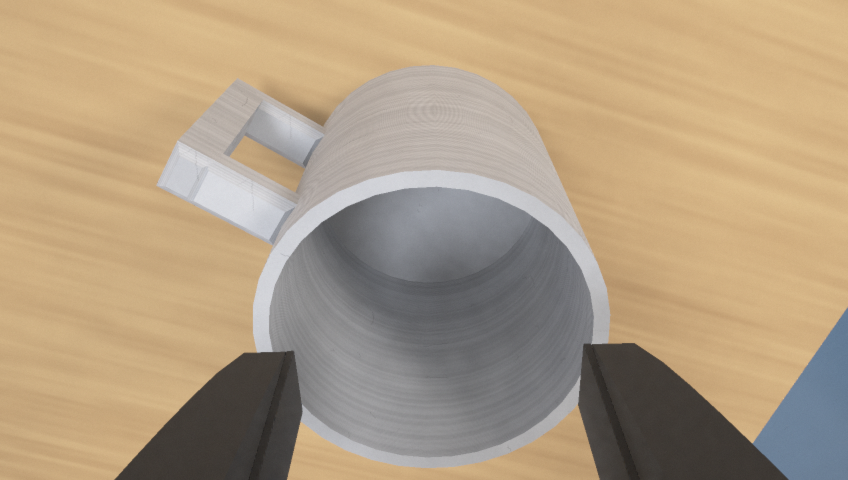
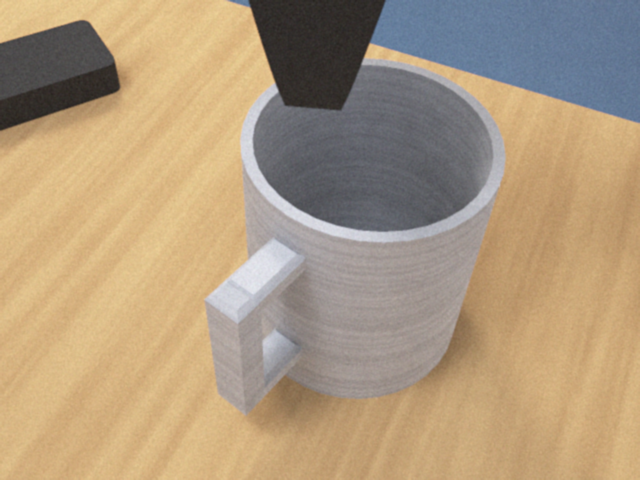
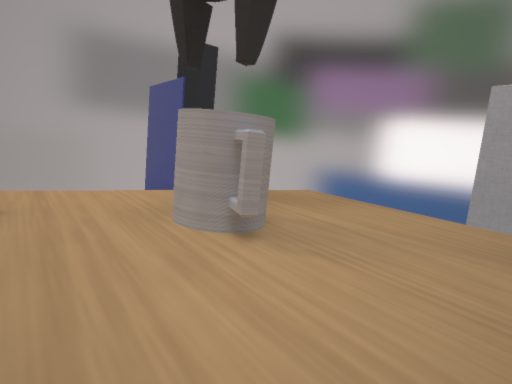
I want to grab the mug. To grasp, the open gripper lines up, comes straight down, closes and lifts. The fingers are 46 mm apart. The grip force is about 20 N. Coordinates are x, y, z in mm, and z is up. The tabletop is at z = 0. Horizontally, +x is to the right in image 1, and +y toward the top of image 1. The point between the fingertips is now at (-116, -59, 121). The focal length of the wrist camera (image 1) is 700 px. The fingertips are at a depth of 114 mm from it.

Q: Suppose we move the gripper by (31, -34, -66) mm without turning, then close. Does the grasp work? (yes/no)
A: yes

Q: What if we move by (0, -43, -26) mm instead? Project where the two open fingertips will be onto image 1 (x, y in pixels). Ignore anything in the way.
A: (333, 458) and (537, 453)

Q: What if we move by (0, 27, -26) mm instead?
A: (310, 166) and (566, 159)

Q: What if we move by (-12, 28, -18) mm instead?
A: (233, 179) and (506, 171)
